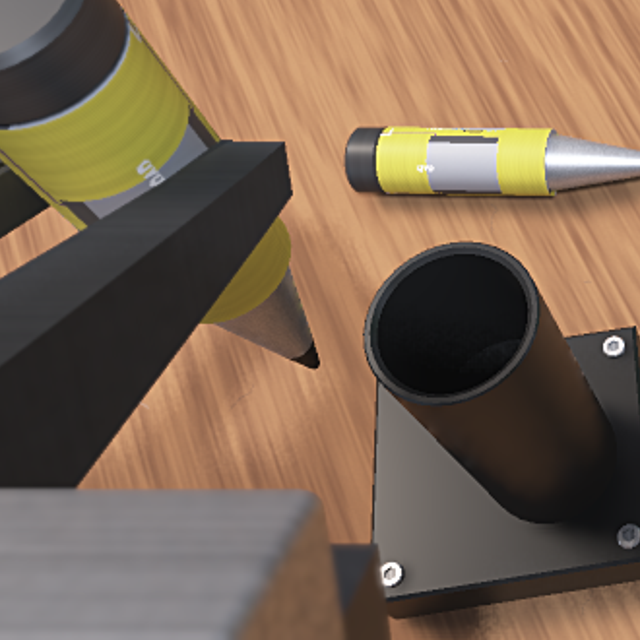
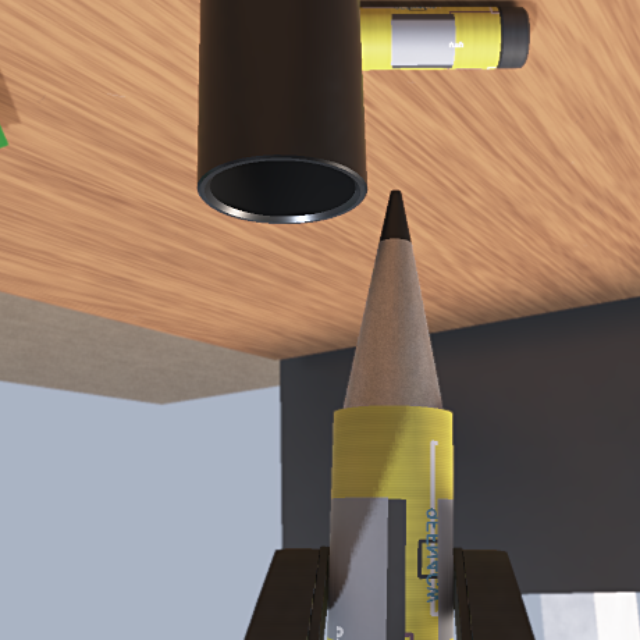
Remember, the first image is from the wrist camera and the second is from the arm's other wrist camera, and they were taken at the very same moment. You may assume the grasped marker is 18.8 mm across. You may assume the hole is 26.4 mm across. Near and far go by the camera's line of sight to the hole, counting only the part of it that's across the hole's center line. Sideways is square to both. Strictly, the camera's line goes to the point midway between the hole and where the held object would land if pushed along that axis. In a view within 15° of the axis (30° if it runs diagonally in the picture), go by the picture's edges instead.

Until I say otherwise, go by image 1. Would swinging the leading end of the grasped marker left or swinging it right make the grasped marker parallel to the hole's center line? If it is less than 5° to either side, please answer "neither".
neither
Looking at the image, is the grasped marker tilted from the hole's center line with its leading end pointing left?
Yes
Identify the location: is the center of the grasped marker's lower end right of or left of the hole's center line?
Left
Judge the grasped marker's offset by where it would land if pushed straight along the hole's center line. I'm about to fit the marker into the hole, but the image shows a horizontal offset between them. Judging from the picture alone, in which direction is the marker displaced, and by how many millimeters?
Left, 21.1 mm.
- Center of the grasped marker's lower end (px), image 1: [314, 364]
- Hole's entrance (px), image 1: [451, 319]
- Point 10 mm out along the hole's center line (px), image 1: [433, 295]
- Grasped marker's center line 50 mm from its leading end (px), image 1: [183, 219]
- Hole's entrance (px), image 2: [283, 194]
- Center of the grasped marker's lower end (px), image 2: [395, 191]
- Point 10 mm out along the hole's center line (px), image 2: [284, 245]
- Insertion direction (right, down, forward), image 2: [-0.05, -0.96, 0.27]
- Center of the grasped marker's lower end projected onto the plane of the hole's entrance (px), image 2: [394, 167]
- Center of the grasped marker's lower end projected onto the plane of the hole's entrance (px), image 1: [325, 374]
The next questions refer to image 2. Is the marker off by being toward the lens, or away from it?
Toward the lens, 10.5 mm.
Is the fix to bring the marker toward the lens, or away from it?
Away from the lens, 10.5 mm.
